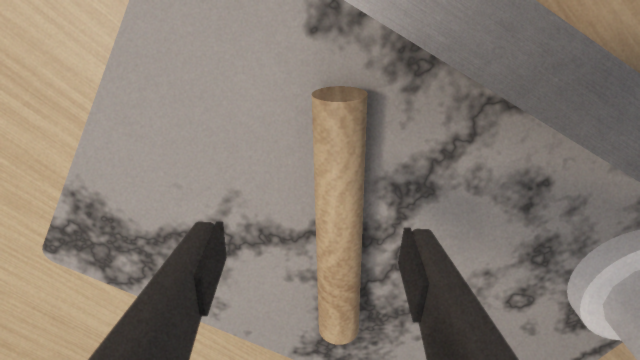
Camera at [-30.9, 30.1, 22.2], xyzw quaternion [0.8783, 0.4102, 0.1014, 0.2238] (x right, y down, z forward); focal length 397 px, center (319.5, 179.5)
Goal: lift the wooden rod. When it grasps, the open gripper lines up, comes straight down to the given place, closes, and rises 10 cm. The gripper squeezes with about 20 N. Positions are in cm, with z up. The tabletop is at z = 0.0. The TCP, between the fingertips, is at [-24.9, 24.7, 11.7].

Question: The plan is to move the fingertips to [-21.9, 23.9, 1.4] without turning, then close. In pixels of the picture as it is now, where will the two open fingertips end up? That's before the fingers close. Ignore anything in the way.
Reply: [290, 172] and [387, 175]

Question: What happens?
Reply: It's held firmly, and lifts cleanly.

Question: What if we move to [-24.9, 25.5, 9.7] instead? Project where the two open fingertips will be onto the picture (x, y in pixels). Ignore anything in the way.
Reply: [251, 196] and [408, 201]

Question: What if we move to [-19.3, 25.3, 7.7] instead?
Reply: [340, 254] and [464, 258]
